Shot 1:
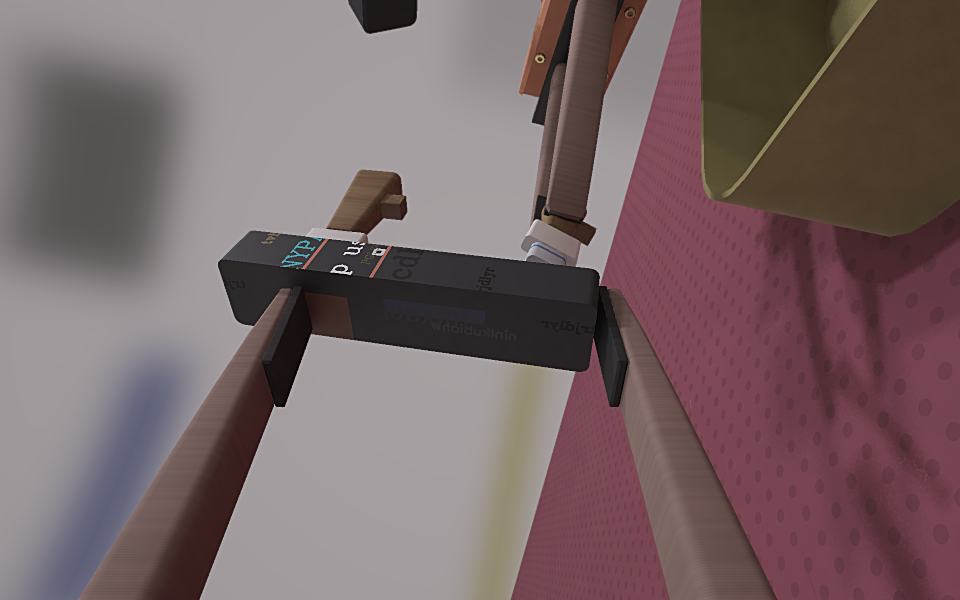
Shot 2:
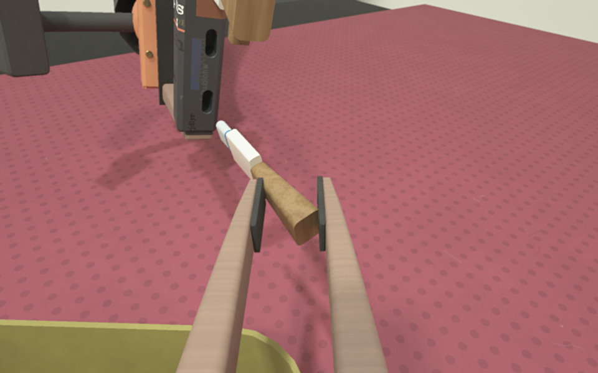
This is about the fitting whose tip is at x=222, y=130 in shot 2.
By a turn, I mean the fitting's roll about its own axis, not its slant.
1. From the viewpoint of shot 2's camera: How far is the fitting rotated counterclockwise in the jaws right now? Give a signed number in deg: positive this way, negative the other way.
+4

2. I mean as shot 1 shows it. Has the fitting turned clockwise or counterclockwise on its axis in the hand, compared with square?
clockwise
